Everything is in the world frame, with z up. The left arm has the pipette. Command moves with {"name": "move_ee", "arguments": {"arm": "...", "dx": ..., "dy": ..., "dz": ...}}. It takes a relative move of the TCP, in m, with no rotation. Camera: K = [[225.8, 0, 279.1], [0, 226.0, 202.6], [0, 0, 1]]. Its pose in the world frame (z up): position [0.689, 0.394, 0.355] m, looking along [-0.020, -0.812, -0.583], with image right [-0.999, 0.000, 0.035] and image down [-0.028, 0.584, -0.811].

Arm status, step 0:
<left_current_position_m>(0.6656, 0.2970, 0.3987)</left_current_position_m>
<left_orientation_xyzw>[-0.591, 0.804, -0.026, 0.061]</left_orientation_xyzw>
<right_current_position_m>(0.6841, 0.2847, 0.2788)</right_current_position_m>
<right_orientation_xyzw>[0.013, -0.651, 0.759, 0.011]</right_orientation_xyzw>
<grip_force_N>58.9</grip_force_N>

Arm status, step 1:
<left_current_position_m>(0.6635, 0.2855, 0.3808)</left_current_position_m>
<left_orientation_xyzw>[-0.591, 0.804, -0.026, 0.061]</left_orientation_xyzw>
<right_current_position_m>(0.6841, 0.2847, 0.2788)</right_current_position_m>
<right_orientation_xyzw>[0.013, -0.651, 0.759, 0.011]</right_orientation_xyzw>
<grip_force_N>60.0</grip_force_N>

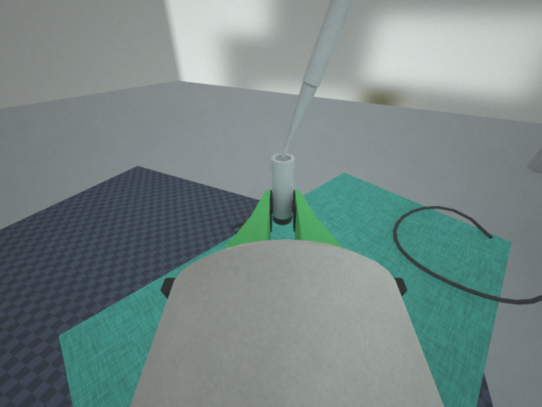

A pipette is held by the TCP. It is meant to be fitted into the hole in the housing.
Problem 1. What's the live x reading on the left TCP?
0.6635
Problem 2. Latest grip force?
60.0 N
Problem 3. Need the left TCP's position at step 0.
(0.6656, 0.2970, 0.3987)
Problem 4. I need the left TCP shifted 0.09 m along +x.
{"name": "move_ee", "arguments": {"arm": "left", "dx": 0.0900, "dy": 0.0000, "dz": 0.0000}}
